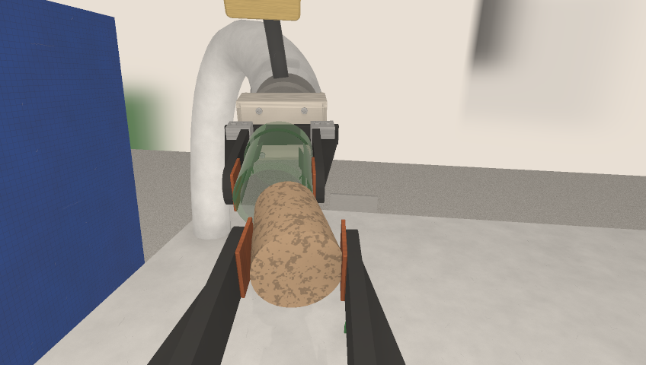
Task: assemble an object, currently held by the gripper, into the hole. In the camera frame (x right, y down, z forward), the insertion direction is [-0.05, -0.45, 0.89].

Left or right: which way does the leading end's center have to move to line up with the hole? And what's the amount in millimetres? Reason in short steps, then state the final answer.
Leading end at (286, 209), hole at (273, 199)
Gap along the axis ≈ 11.6 mm
Pushed straight in, it lands at (287, 197)
Its miss has a component of 13.5 px right
Scale that way ≈ 1.95 px/mm
Offset = 13.5 / 1.95 = 6.9 mm
Answer: left, 6.9 mm

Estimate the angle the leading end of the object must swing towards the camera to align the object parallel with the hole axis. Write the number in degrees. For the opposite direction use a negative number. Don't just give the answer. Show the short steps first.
Leading end at (286, 209)
30 mm back along its center line: (293, 246)
If it were straight, that would be at (283, 248)
The difference has a component of 2.4 px towards the camera
At about 1.97 px/mm, that's 2.4 / 1.97 = 1.2 mm
Its tail end leans asin(1.2 / 30) = 2° that way, so its leading end points away from the camera
Answer: 2

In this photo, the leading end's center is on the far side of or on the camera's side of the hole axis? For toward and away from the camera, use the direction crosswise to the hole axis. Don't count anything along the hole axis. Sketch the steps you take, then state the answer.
Leading end at (286, 209), hole at (273, 199)
Gap along the axis ≈ 11.6 mm
Pushed straight in, it lands at (287, 197)
Its miss has a component of 2.9 px towards the camera
Scale that way ≈ 1.68 px/mm
Offset = 2.9 / 1.68 = 1.7 mm
Answer: camera's side

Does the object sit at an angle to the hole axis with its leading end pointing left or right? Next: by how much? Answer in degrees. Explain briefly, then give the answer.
Leading end at (286, 209)
30 mm back along its center line: (293, 246)
If it were straight, that would be at (283, 248)
The difference has a component of 9.7 px right
At about 2.45 px/mm, that's 9.7 / 2.45 = 4.0 mm
Its tail end leans asin(4.0 / 30) = 8° that way, so its leading end points left
Answer: left, 8°
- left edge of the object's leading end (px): (254, 208)
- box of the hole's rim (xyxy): [240, 169, 305, 226]
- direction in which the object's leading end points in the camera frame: [-0.18, -0.42, 0.89]
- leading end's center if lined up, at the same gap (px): (271, 211)
